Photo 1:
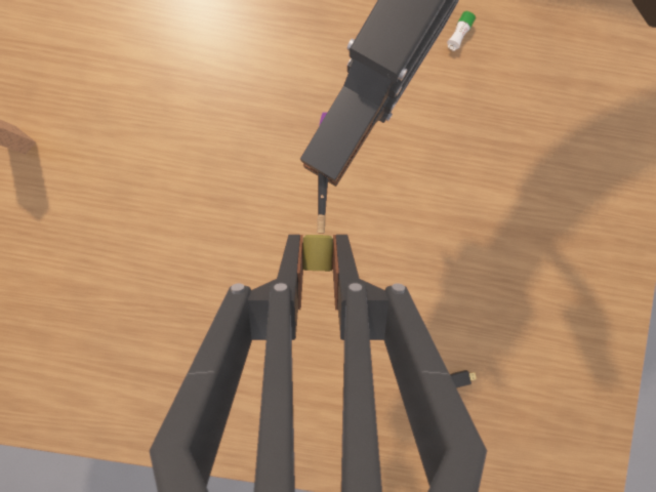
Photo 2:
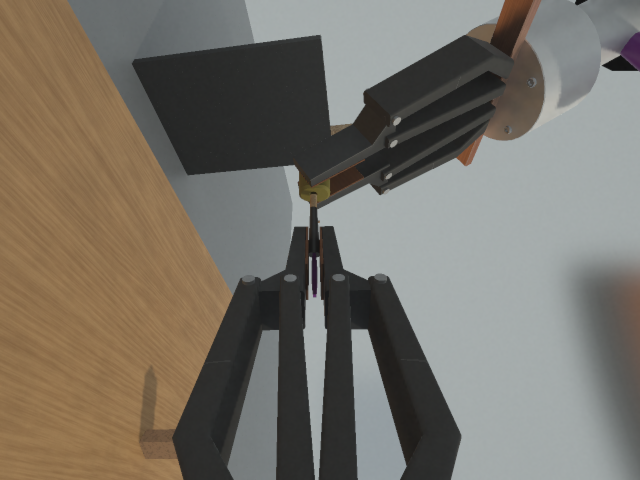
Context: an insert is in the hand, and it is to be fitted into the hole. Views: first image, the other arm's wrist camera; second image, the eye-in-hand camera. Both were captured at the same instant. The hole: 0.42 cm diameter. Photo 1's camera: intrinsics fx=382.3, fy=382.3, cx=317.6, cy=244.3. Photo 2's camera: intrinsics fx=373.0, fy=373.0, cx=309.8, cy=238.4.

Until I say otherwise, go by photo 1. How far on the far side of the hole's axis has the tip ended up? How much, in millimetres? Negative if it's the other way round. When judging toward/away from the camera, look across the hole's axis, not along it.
0.0
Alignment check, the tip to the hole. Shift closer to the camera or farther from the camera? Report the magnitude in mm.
0.0 mm
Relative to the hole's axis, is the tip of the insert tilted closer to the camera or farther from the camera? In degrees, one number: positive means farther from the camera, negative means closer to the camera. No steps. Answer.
0
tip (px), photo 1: (320, 232)
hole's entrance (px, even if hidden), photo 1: (320, 235)
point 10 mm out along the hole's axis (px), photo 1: (321, 214)
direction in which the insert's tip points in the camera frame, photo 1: [-0.04, 1.00, -0.02]
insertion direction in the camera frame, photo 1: [-0.04, 1.00, -0.02]
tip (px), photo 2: (313, 195)
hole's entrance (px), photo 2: (313, 194)
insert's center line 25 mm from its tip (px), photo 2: (313, 236)
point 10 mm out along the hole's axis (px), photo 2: (313, 209)
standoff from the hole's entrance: 1.3 mm
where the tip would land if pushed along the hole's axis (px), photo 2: (313, 194)
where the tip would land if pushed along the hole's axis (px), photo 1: (320, 235)
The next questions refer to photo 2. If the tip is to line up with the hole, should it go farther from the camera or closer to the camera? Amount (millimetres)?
0.2 mm farther
